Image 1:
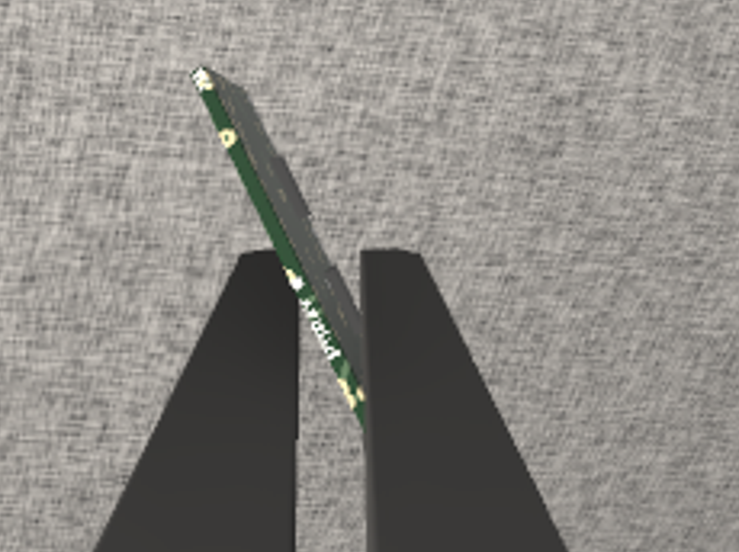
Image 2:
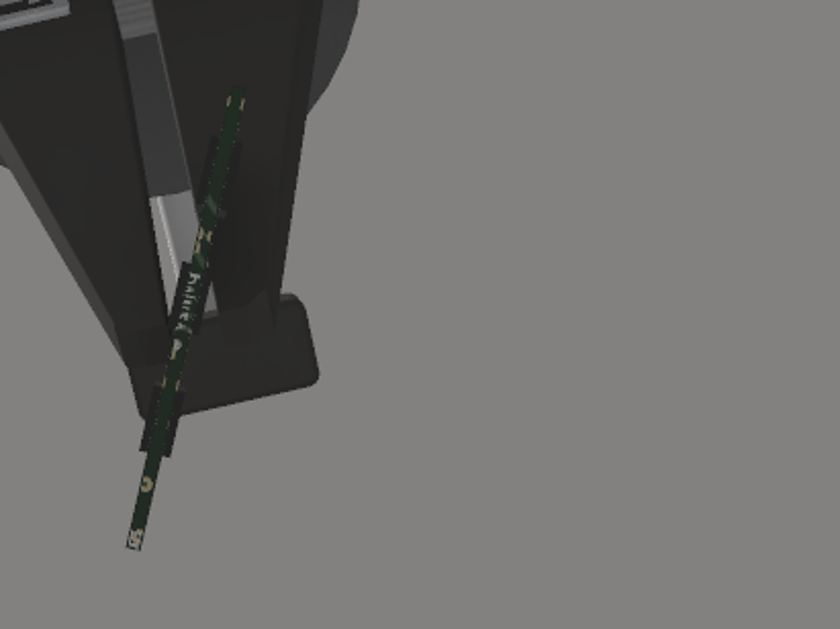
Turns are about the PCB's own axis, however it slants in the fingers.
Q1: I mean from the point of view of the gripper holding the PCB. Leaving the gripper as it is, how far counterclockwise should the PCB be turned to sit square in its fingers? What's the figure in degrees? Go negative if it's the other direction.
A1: -26.2

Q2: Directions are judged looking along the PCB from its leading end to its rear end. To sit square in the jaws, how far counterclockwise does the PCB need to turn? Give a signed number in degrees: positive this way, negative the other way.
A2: 26.2

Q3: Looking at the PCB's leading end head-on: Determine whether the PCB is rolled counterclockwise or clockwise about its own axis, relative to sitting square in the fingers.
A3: Clockwise
